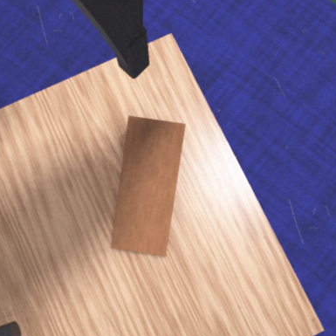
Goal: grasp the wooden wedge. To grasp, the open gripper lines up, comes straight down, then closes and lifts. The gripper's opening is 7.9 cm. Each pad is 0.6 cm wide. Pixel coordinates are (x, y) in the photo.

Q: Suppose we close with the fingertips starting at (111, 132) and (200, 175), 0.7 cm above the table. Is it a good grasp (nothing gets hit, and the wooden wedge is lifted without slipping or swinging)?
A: Yes.
